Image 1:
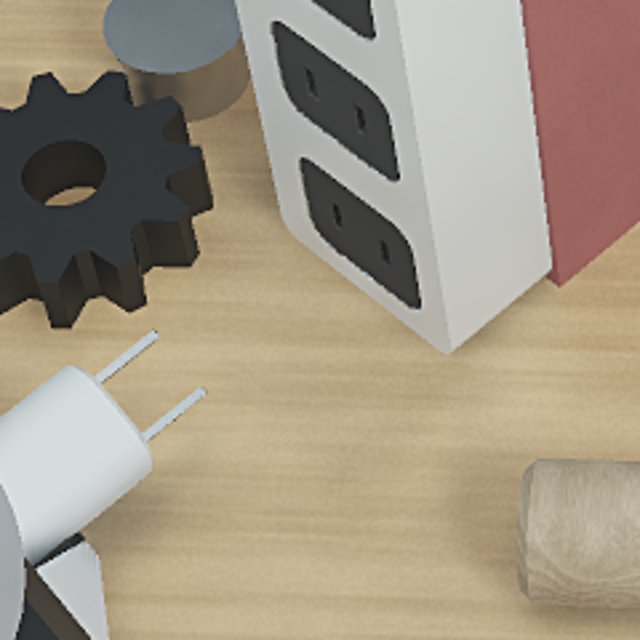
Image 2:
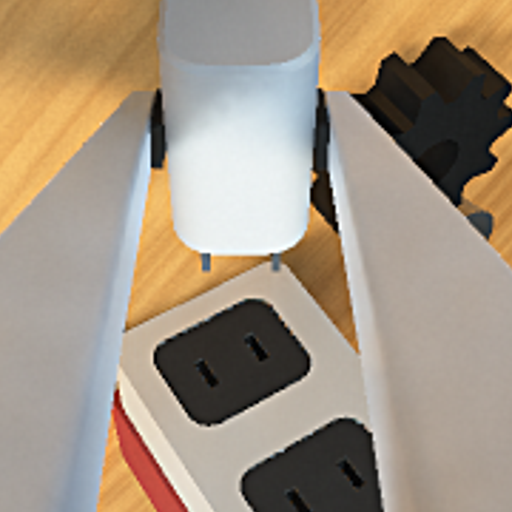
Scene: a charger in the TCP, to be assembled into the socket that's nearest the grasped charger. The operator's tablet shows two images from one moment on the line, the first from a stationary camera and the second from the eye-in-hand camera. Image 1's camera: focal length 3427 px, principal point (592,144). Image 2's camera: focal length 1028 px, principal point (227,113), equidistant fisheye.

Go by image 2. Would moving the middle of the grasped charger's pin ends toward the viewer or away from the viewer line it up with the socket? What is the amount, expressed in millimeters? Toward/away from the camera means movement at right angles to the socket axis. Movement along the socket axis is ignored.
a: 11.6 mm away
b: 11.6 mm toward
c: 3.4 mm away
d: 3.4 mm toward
c
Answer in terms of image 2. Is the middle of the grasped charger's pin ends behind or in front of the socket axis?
in front
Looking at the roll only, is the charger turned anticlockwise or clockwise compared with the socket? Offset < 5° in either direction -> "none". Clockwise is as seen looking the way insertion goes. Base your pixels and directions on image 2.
clockwise
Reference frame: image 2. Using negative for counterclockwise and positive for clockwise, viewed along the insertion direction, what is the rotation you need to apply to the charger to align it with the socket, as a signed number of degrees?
-32°
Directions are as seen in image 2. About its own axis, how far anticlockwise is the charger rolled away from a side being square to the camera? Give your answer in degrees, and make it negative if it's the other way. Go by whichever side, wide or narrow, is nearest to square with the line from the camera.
0
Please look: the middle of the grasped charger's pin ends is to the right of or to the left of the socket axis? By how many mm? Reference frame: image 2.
right, 1.9 mm
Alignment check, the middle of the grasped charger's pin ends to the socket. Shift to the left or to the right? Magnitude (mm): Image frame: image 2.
left, 1.9 mm
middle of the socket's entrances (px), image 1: (359,234)
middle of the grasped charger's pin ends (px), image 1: (177,364)
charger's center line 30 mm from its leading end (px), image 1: (44,470)
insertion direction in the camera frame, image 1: [0.70, -0.57, 0.42]
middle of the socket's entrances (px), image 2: (231,359)
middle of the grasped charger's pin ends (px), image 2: (241,258)
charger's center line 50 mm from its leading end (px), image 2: (239,59)
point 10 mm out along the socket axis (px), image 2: (231,335)
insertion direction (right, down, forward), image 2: [0.01, 0.70, 0.72]
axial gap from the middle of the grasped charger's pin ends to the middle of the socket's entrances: 42.6 mm
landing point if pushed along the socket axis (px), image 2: (240,373)
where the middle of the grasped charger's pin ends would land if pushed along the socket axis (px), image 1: (357,221)
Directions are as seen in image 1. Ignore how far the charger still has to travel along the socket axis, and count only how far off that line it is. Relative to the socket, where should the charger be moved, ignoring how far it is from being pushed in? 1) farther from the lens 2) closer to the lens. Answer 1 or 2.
1
